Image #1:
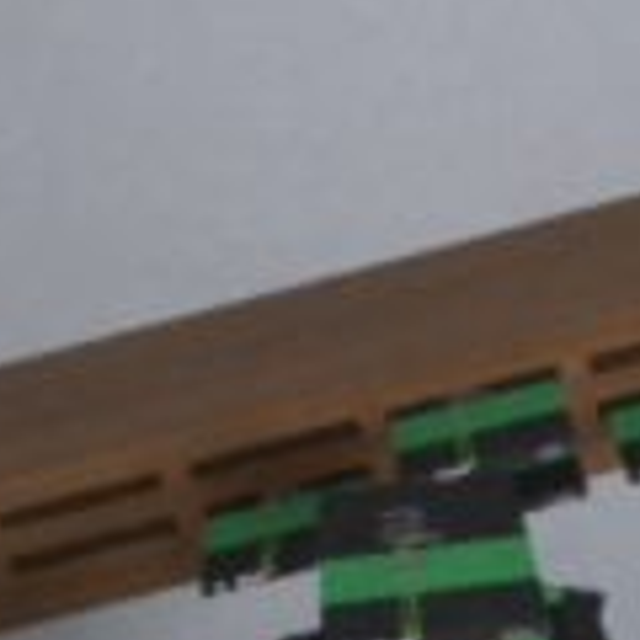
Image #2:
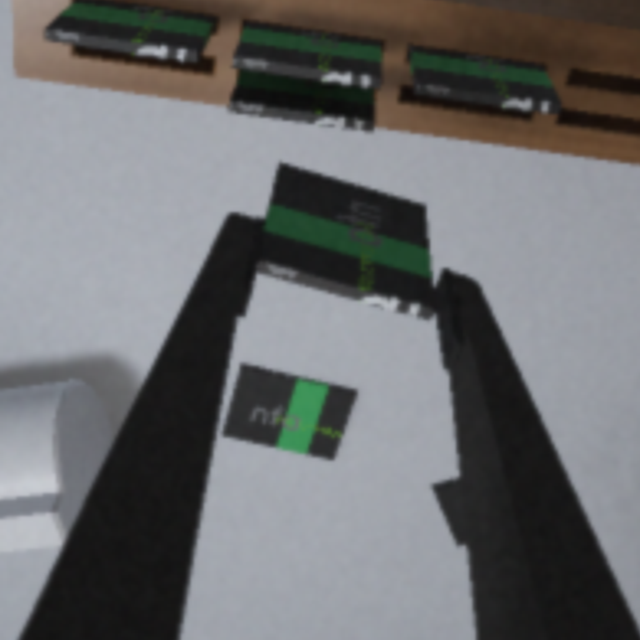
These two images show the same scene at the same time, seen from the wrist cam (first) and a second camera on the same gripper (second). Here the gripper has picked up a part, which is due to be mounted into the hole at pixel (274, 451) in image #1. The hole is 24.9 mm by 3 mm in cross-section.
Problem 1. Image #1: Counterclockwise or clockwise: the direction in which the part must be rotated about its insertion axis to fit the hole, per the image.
counterclockwise

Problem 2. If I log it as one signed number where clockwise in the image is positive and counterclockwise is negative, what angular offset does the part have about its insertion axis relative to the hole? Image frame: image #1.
9°

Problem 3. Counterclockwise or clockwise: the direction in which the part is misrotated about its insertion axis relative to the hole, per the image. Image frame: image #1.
clockwise

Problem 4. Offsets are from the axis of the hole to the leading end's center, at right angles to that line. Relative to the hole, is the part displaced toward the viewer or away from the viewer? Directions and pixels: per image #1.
Toward the viewer

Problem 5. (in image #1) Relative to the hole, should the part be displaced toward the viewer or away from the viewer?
Away from the viewer

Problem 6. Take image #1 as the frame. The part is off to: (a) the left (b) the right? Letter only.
b
